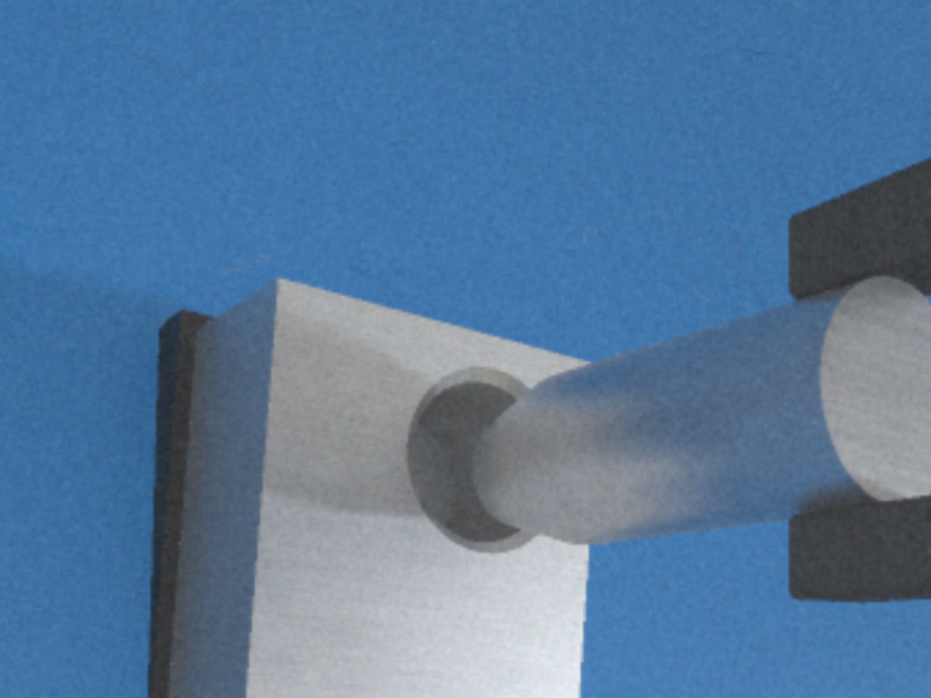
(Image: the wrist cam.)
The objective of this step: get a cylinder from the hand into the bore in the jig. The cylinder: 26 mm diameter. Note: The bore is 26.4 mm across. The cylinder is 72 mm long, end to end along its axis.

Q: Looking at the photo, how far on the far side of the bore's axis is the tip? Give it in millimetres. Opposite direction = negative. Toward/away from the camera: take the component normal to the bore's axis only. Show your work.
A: Tip at (517, 472), bore at (488, 460)
Gap along the axis ≈ 5.3 mm
Pushed straight in, it lands at (499, 476)
Its miss has a component of 6.9 px away from the camera
Scale that way ≈ 5.06 px/mm
Offset = 6.9 / 5.06 = 1.4 mm
Final answer: +1.4
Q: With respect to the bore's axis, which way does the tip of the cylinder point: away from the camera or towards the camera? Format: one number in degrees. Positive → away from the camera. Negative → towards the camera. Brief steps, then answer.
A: If it were straight, the cylinder would be seen about 35° from end-on
It's seen about 38° from end-on
Its rear end leans 38 - 35 = 3° away from the camera, so its tip points towards the camera
Final answer: -3
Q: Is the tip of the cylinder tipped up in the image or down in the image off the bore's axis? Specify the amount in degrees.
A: up, 1°
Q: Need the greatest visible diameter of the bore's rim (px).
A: 163 px
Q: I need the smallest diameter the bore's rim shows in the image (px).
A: 133 px
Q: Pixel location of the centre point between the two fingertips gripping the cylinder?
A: (828, 413)
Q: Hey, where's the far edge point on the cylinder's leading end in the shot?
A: (558, 462)
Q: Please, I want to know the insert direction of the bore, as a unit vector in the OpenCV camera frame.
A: [-0.55, -0.01, 0.83]
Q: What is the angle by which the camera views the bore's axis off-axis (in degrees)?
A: 34°
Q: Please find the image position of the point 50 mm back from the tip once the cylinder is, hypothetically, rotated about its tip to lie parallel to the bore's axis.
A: (736, 422)
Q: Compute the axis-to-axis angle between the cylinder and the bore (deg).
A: 3°
